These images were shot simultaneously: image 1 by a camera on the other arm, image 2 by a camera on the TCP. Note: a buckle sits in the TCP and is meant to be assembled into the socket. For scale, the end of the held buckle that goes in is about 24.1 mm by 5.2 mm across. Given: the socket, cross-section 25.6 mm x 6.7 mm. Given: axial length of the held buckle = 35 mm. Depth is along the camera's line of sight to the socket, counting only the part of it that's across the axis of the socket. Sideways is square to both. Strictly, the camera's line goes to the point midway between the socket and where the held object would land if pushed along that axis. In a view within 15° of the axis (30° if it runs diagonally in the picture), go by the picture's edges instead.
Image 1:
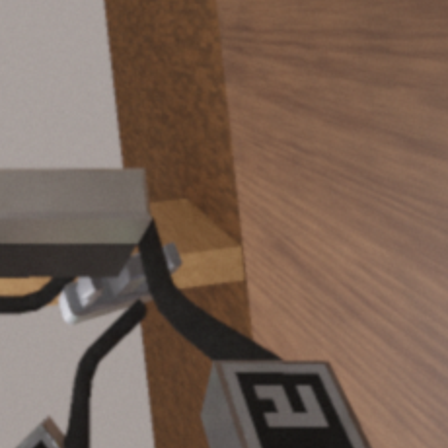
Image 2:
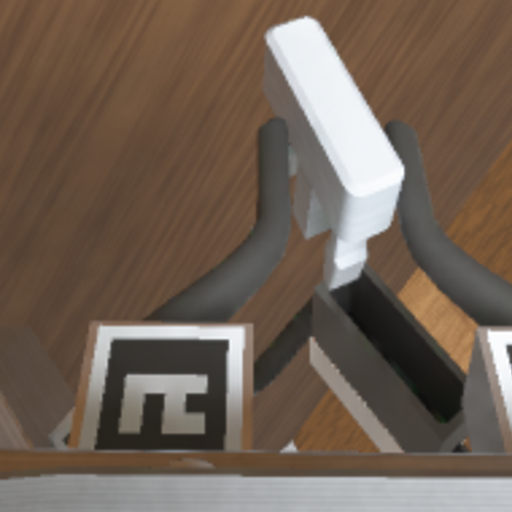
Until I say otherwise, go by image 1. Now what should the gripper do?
Swing the buckle's tail end 3° closer to the camera, pivoting on its leading end. Turn it 16° counterclockwise, as seen from its tail end. Shift the buckle 17.4 mm left and 9.6 mm closer to the camera. Then push it straight in.
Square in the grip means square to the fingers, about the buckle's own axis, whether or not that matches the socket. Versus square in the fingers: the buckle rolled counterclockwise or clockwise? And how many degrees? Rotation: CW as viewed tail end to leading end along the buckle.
24° counterclockwise
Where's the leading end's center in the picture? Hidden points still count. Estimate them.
(135, 266)
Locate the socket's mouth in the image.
(51, 256)
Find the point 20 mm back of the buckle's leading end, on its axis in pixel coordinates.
(119, 284)
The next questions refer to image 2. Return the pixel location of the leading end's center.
(313, 221)
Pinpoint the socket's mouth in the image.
(397, 340)
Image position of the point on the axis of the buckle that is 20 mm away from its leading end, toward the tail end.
(322, 155)
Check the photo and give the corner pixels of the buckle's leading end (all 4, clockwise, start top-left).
(270, 169), (299, 158), (359, 277), (329, 290)
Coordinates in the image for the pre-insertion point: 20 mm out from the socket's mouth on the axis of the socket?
(409, 290)
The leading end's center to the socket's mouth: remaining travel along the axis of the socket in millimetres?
7.9 mm
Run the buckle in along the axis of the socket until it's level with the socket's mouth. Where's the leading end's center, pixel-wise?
(312, 242)
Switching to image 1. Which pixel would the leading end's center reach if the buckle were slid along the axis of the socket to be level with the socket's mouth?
(141, 255)
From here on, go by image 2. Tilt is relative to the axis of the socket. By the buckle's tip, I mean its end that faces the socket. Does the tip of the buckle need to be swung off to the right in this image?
Yes.
